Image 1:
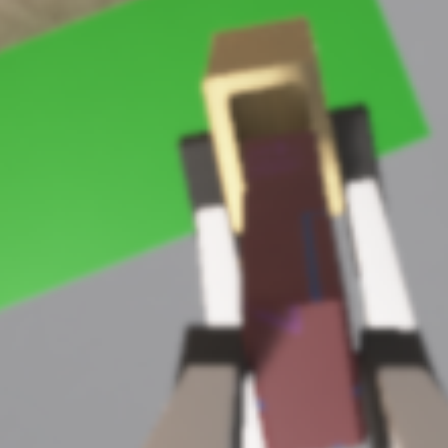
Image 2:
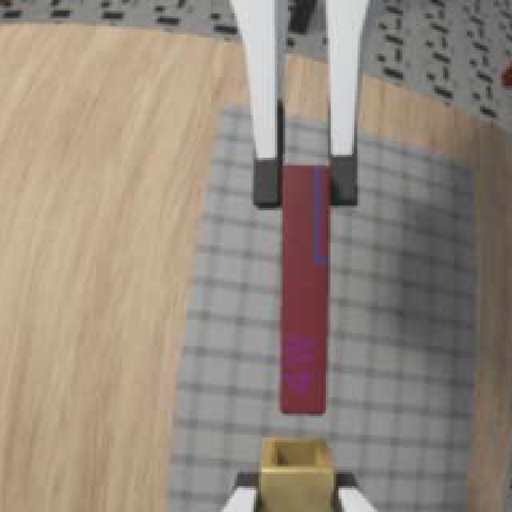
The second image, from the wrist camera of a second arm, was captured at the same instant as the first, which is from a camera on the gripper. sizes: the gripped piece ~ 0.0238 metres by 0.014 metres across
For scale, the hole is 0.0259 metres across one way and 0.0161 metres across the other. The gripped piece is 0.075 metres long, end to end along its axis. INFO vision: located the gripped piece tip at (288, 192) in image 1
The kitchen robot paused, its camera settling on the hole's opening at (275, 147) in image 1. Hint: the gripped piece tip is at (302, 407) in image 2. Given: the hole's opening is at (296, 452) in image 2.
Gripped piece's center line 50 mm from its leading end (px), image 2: (304, 249)
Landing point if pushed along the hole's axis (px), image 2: (301, 456)
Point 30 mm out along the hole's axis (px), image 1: (277, 197)
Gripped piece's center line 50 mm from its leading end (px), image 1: (297, 302)

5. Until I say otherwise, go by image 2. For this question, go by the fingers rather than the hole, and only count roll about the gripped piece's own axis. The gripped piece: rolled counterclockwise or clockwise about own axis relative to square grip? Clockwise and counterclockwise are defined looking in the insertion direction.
Counterclockwise
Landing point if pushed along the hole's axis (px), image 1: (286, 165)

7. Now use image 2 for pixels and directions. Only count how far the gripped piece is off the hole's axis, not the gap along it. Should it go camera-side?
No.

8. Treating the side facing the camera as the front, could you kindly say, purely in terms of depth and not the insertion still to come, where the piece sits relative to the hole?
In front of it
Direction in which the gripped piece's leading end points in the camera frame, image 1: [-0.06, -0.23, 0.97]
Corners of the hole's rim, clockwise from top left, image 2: (273, 440), (317, 440), (323, 465), (271, 465)

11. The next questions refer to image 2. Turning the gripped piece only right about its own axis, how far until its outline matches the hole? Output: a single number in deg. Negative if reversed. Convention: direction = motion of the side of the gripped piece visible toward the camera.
2

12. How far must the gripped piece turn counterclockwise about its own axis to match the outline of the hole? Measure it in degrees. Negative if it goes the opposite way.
2
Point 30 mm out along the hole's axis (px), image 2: (297, 364)
